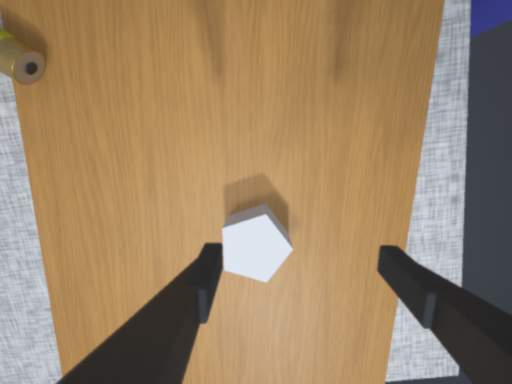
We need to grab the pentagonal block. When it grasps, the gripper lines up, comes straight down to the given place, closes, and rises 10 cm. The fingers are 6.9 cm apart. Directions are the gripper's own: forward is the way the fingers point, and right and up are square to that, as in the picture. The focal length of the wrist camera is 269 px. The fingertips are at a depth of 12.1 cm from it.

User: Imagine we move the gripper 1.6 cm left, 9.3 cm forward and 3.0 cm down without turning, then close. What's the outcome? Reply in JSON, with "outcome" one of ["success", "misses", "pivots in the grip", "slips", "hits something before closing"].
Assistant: {"outcome": "success"}

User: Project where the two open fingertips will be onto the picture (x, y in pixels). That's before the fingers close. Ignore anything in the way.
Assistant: (220, 237) and (305, 238)

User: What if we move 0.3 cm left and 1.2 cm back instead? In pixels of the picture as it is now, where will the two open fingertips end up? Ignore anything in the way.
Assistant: (211, 268) and (382, 271)

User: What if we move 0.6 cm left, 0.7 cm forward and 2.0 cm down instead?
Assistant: (213, 286) and (355, 289)

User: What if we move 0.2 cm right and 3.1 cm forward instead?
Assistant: (234, 231) and (358, 232)

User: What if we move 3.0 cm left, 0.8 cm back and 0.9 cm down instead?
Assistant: (152, 283) and (312, 286)
